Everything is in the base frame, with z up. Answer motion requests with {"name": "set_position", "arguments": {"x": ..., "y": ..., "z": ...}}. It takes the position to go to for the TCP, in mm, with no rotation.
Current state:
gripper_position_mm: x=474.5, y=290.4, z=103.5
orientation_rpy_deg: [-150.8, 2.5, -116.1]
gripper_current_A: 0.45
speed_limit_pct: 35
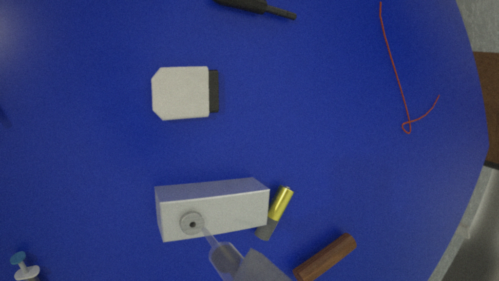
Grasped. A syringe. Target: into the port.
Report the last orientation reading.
[-150.8, 2.5, -116.1]

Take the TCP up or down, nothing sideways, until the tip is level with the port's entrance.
{"name": "set_position", "arguments": {"x": 474.5, "y": 290.4, "z": 74.0}}

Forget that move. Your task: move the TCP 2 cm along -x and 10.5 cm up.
{"name": "set_position", "arguments": {"x": 454.5, "y": 290.4, "z": 208.5}}
